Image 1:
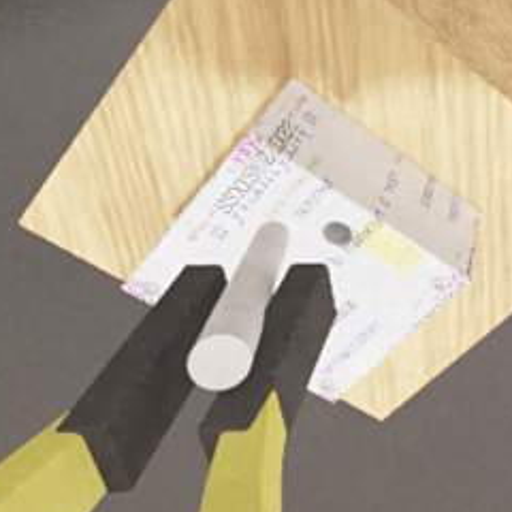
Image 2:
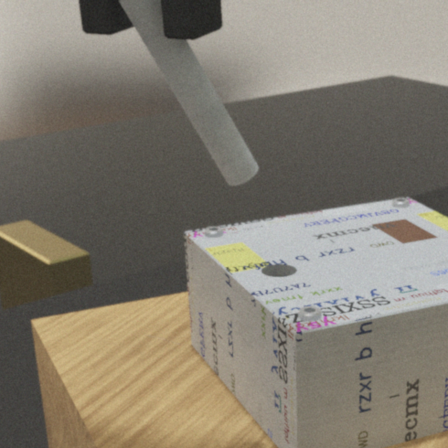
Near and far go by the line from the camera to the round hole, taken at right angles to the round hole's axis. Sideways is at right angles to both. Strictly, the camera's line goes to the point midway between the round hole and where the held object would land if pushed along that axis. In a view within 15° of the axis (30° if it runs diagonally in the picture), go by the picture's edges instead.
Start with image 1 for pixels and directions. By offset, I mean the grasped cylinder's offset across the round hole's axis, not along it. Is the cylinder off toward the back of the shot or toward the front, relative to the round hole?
Toward the front
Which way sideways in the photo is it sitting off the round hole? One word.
left
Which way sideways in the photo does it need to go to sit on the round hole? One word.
right
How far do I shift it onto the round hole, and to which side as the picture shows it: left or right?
11.7 mm to the right
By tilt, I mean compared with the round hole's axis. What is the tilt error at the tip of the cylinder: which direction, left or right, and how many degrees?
Left, 3°
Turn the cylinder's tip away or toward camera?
toward
